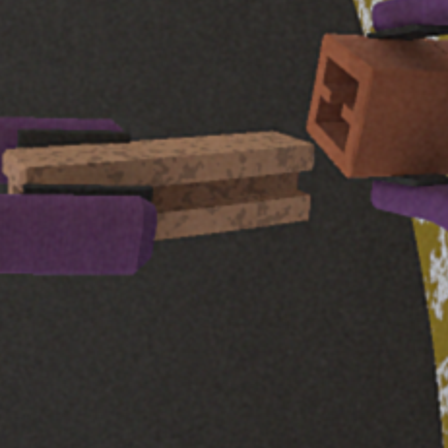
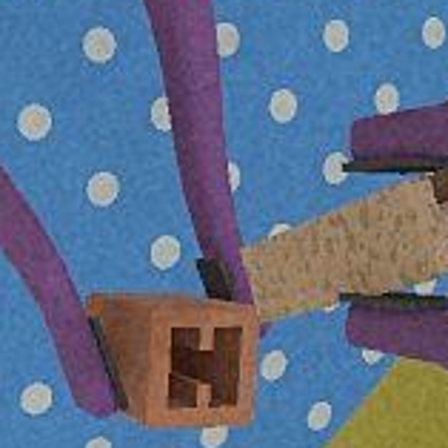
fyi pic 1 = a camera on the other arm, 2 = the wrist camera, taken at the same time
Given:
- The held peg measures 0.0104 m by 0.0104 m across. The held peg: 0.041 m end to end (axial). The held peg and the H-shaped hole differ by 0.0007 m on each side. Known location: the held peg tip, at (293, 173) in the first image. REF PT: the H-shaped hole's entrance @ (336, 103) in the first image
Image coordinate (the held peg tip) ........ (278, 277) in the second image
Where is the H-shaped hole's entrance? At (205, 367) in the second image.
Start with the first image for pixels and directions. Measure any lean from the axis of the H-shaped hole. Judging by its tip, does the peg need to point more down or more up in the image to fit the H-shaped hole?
down
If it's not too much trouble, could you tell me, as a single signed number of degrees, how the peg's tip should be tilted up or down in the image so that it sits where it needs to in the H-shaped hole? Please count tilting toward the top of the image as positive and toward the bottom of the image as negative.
-4°
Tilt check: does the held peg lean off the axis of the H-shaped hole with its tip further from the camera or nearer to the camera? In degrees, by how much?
Further, 10°
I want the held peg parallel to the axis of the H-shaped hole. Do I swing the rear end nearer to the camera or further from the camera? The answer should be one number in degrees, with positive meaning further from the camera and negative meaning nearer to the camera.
10
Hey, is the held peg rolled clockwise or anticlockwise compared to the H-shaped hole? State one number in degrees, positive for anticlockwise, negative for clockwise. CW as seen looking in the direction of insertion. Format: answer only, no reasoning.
15
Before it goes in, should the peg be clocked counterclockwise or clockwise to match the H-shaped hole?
clockwise
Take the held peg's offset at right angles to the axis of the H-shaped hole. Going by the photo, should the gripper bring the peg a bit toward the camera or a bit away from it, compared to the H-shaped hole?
A bit away from the camera, 10.3 mm.
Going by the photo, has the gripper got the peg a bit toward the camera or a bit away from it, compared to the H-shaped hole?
A bit toward the camera, 10.3 mm.
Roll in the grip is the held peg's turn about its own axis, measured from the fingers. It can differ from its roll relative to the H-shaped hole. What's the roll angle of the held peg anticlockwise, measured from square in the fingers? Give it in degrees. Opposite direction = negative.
15
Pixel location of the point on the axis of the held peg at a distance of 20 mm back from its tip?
(169, 186)
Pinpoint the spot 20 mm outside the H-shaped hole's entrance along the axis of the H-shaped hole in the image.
(222, 101)
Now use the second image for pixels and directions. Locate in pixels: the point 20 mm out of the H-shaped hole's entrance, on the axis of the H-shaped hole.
(268, 387)
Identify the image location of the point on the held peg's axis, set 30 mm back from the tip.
(398, 237)
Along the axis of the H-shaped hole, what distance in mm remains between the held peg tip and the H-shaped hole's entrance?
12.4 mm
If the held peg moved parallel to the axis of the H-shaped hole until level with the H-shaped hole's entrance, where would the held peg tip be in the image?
(238, 273)
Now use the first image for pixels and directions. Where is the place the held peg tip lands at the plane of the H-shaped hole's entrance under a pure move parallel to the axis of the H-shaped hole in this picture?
(366, 172)
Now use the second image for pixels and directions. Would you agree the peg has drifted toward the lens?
No
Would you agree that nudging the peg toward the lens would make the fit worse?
No
